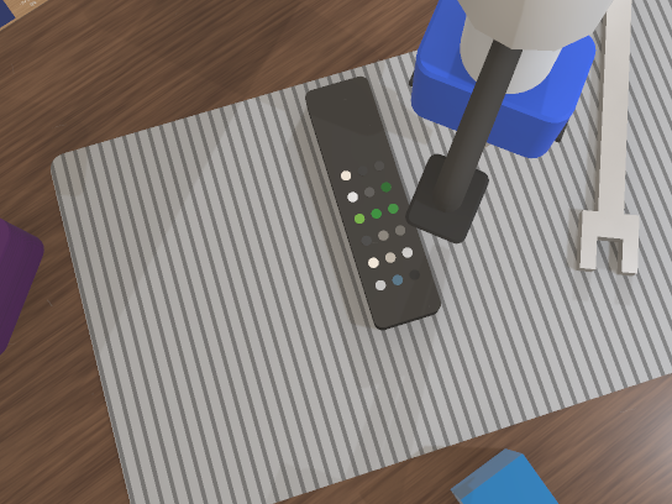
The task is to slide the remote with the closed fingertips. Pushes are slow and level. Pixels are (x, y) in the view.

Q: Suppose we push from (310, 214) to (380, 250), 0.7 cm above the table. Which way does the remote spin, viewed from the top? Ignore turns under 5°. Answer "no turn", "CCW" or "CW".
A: CCW
